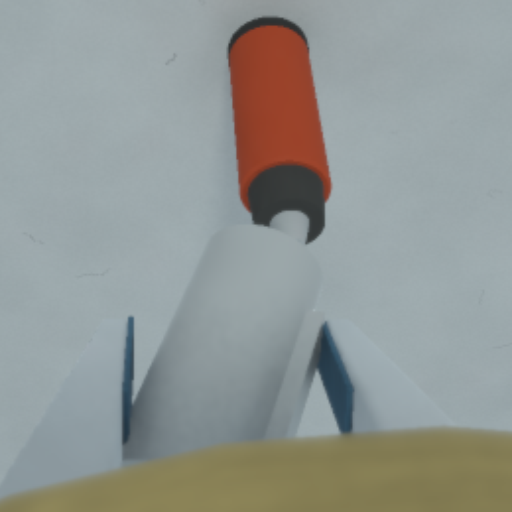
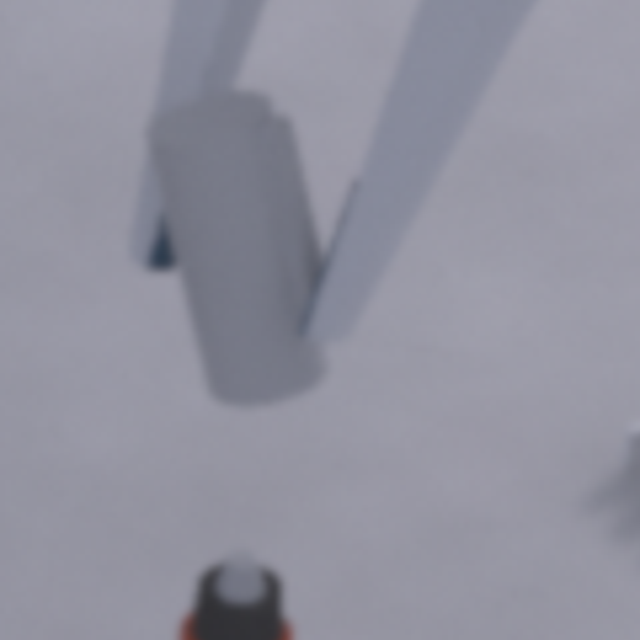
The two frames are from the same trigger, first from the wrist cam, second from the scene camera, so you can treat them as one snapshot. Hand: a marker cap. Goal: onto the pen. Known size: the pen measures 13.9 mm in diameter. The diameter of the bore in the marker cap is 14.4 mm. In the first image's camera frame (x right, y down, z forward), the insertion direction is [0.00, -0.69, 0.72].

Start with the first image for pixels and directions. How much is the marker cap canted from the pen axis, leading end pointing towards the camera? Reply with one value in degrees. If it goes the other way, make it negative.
-4
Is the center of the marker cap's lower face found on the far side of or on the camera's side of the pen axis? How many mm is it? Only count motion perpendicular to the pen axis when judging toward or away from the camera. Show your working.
The first image: leading end at x=262, y=269, pen at x=292, y=246
The second image: leading end at x=270, y=378, pen at x=242, y=559
Let g be the gap along the axis, d the offset away from the first image's camera, and s the offset to the right in the first image
s ≈ -5.1 mm
In the first image it looks 2.8 mm out along the axis: 0.73 g + 0.68 d + 0.01 s = 2.8
In the second image it looks 26.4 mm out along the axis: 0.78 g - 0.58 d - 0.24 s = 26.4
Solving: g = 19.7 mm, d = -16.9 mm
Final answer: Camera's side, 16.9 mm
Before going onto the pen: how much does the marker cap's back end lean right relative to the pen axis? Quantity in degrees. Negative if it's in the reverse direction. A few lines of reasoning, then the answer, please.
Leading end at x=262, y=269
30 mm back along its center line: x=199, y=432
If it were straight, that would be at x=279, y=446
The difference has a component of 78.4 px left
At about 7.88 px/mm, that's 78.4 / 7.88 = 9.9 mm
Its back end leans asin(9.9 / 30) = 19° that way, so its leading end points right
Final answer: -19
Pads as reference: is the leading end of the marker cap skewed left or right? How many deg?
Right, 20 deg
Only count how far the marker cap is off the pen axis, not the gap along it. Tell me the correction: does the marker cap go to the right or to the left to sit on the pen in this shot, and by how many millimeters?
To the right, 5.1 millimeters
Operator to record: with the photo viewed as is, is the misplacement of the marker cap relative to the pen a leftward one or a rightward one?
Leftward
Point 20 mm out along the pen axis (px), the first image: x=304, y=339
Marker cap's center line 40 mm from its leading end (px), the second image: x=210, y=125
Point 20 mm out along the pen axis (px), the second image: x=251, y=449
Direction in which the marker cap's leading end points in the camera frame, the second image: [0.28, 0.85, 0.44]
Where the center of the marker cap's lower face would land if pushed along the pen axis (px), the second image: x=261, y=485
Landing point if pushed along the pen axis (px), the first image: x=253, y=178
